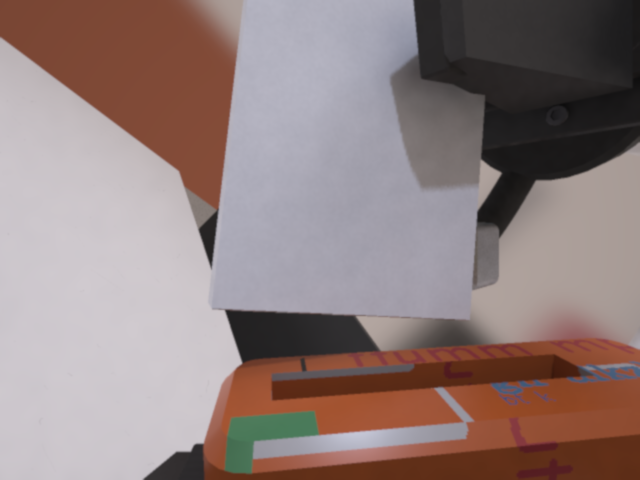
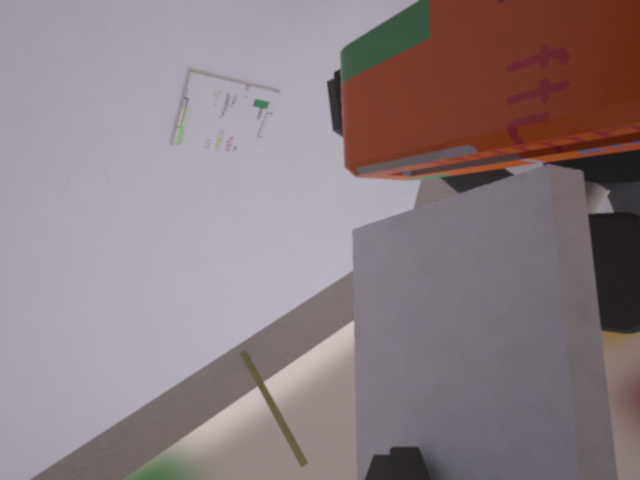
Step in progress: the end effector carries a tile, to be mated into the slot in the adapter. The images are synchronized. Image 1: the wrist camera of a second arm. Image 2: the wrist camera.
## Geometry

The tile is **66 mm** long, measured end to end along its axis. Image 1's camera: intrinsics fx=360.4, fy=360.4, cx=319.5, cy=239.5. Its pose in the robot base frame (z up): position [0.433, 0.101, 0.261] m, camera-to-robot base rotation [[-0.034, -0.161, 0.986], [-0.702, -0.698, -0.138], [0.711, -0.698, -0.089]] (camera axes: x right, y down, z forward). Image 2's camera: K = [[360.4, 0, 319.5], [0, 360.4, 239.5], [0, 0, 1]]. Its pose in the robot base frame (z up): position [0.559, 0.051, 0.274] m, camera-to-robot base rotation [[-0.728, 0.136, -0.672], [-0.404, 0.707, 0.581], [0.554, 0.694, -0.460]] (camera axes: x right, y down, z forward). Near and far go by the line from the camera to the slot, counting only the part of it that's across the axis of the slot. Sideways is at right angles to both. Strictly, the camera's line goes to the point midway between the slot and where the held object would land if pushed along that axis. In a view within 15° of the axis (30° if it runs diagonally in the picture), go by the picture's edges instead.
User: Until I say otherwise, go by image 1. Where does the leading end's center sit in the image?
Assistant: [350, 313]

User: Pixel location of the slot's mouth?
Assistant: [430, 374]

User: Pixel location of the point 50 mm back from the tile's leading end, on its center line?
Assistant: [374, 53]

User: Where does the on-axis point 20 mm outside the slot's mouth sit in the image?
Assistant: [431, 255]

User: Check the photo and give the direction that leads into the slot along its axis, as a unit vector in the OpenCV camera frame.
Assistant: [0.01, 1.00, 0.09]

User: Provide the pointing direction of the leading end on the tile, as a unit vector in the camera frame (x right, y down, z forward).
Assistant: [-0.10, 0.99, -0.07]

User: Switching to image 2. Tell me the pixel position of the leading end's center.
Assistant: [430, 209]

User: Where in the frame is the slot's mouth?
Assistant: [515, 156]

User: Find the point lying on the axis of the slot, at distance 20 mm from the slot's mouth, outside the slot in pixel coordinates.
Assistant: [516, 269]

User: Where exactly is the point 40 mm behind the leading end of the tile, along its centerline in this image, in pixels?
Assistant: [442, 434]

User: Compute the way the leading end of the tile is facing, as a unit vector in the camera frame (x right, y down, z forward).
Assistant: [-0.01, -0.99, 0.14]

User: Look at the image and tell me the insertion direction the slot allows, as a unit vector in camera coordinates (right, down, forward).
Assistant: [-0.04, -1.00, -0.05]

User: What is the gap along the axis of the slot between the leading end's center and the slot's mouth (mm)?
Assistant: 8.5 mm

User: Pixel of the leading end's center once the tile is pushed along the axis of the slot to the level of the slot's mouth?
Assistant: [429, 163]

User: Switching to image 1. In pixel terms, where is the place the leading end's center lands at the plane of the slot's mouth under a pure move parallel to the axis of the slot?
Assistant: [350, 357]

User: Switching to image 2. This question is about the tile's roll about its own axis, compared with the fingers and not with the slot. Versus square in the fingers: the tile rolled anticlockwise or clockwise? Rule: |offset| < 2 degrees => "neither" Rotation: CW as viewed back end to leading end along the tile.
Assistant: Clockwise

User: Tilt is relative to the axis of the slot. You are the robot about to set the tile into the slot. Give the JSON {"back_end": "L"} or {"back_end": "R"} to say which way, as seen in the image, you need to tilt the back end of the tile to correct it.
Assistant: {"back_end": "L"}

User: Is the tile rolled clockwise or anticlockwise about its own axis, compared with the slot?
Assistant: Anticlockwise

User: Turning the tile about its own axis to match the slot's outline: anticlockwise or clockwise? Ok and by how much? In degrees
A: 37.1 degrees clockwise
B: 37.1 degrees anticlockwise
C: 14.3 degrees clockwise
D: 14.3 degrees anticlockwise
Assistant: C

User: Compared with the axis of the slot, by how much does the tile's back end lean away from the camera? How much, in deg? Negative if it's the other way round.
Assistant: -10.7

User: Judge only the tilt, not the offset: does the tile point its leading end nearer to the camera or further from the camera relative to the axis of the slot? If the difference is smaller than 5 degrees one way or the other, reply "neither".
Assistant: Further

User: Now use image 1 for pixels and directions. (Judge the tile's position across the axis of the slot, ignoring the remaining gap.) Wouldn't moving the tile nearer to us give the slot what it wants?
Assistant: Yes

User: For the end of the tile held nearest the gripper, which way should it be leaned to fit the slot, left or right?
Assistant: left

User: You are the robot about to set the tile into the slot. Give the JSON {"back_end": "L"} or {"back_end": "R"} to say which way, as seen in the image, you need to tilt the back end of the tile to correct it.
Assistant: {"back_end": "L"}

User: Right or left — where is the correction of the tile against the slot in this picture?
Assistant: Right

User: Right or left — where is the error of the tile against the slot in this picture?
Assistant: Left
